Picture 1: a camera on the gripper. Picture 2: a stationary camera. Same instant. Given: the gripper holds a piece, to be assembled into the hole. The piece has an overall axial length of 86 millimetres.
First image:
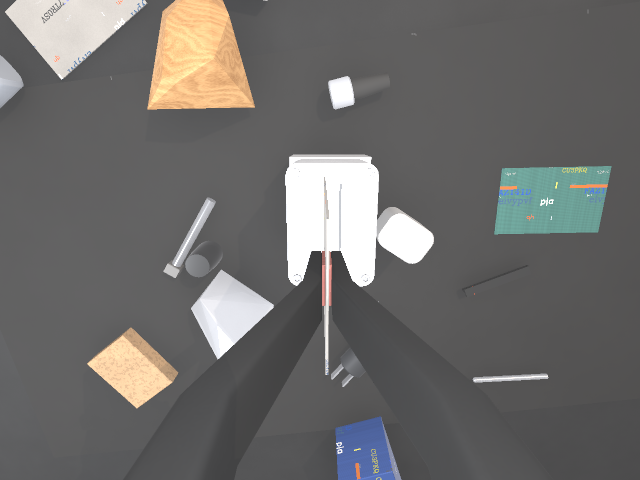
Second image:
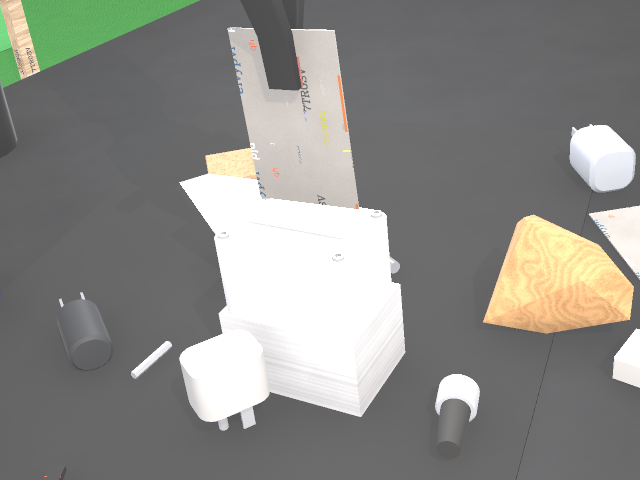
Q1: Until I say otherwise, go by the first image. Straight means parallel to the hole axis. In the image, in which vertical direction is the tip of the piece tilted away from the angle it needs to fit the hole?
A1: Up
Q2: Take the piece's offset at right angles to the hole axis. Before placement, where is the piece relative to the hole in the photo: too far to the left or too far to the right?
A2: It's too far to the left.
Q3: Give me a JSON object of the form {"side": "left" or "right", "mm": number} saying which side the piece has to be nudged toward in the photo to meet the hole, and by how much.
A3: {"side": "right", "mm": 9}
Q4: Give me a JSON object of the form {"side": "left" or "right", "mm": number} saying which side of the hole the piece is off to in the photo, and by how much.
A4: {"side": "left", "mm": 9}
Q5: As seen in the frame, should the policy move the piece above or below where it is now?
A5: Below
